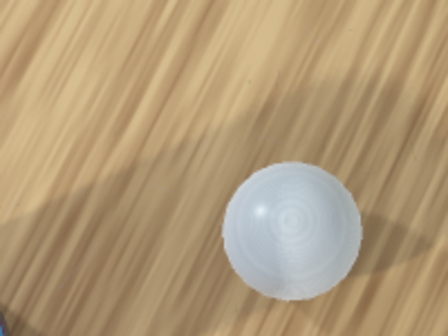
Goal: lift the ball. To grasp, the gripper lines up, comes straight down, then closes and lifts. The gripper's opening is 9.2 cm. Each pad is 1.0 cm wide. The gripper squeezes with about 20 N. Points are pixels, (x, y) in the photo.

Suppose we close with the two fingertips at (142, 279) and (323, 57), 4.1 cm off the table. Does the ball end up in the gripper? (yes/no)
no
